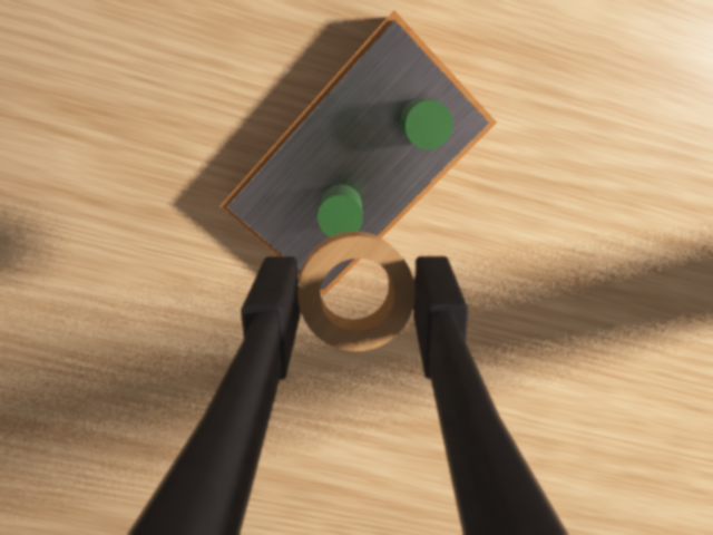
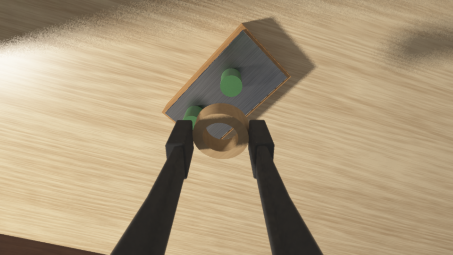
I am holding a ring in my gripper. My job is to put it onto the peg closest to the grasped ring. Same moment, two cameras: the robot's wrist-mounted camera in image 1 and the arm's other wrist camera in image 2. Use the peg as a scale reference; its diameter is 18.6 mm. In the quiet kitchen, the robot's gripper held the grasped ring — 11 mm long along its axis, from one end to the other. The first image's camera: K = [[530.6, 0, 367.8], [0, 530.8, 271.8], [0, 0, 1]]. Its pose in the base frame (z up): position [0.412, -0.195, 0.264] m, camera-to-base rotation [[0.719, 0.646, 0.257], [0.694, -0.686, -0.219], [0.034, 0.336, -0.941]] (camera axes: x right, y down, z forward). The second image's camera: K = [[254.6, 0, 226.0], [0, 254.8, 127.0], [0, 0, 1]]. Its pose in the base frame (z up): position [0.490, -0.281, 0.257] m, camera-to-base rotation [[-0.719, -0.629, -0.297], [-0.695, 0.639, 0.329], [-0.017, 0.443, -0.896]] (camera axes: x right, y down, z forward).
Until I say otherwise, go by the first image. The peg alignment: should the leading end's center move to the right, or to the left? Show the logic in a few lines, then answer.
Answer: Leading end at (354, 285), peg at (340, 217)
Gap along the axis ≈ 76.8 mm
Pushed straight on, it lands at (352, 218)
Its miss has a component of 12.1 px to the right
Scale that way ≈ 2.44 px/mm
Offset = 12.1 / 2.44 = 5.0 mm
So: left
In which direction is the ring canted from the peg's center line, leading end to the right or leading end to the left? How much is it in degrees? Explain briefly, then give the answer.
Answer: Leading end at (354, 285)
10 mm back along its center line: (357, 294)
If it were straight, that would be at (354, 299)
The difference has a component of 2.5 px to the right
At about 3.89 px/mm, that's 2.5 / 3.89 = 0.6 mm
Its back end leans asin(0.6 / 10) = 3° that way, so its leading end points to the left
So: 3° left
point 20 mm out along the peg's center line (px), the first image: (339, 230)
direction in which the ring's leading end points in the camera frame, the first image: [-0.10, -0.19, 0.98]
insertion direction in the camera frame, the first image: [-0.03, -0.34, 0.94]
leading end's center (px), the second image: (222, 126)
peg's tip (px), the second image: (231, 86)
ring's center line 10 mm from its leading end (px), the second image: (220, 136)
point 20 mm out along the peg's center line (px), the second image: (231, 94)
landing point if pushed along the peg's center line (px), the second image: (225, 85)
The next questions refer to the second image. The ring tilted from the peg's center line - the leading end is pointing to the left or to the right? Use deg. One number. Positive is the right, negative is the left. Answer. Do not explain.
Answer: 3
